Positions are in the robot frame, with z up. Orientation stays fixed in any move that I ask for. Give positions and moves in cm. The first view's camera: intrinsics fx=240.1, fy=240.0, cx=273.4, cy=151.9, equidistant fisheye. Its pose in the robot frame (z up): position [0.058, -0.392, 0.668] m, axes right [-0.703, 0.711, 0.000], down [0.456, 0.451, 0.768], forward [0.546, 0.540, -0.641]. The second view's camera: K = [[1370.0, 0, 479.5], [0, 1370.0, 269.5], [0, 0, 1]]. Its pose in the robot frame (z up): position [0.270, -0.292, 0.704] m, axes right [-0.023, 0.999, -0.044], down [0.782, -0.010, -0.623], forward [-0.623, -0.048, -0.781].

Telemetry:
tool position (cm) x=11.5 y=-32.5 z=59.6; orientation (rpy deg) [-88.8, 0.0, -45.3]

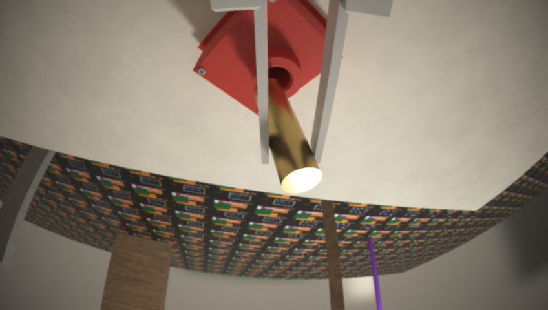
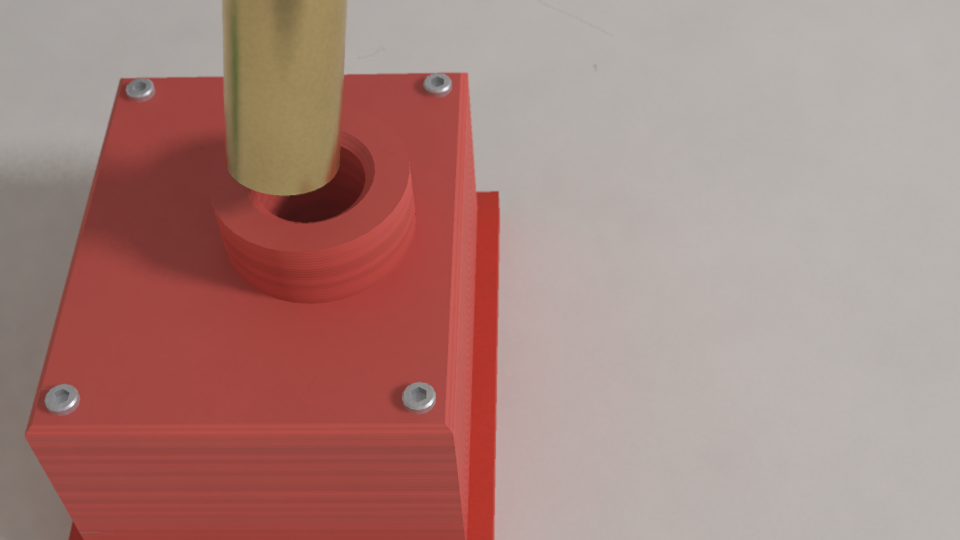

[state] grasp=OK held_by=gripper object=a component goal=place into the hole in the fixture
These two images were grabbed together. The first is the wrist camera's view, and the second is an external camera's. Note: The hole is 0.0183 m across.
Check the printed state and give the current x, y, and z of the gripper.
x=11.5 y=-32.5 z=59.6
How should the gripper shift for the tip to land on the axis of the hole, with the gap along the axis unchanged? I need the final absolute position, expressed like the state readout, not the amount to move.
x=11.0 y=-32.3 z=59.6
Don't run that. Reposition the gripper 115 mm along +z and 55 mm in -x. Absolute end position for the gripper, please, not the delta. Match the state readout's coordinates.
x=6.0 y=-32.5 z=71.1
